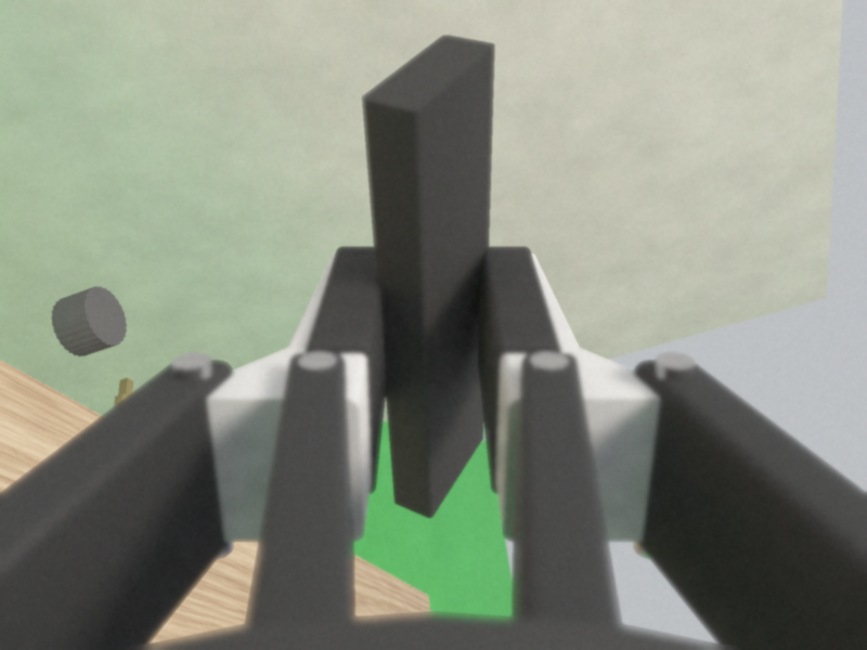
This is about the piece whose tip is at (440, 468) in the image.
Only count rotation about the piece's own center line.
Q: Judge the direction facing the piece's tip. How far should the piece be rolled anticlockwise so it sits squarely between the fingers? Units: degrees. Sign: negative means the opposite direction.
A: -28
